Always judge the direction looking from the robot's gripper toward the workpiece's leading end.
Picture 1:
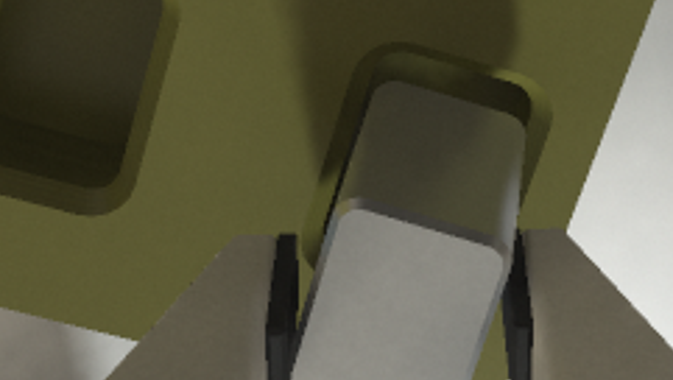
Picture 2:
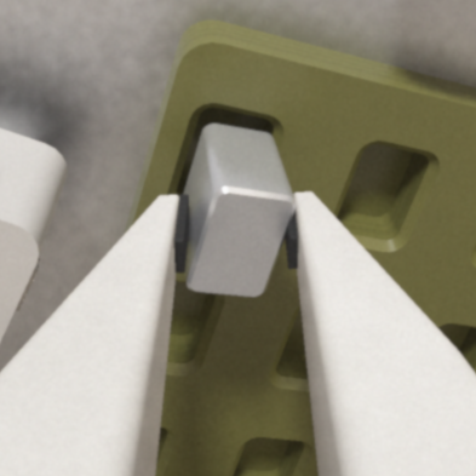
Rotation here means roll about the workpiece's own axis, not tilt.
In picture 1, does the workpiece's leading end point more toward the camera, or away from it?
Away

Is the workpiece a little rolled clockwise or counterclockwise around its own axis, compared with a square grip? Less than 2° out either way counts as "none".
Clockwise

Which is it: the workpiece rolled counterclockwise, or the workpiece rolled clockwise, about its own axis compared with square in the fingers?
Clockwise
